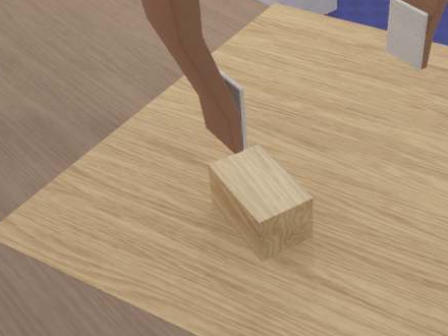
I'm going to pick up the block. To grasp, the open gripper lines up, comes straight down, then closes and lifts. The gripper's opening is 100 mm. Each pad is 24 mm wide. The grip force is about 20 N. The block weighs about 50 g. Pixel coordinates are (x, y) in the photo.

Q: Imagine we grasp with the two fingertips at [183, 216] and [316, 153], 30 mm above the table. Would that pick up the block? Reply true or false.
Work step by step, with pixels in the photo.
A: Way in: clear.
The fingers overlap it by 4 mm from their tips.
Width at the pads: 38 mm
Once gripped, the pads press on it head-on.
Weight: about 50 g
Center of mass: [260, 200], 3 mm horizontally from the middle of where it's gripped
The pads can hold that.
Answer: true
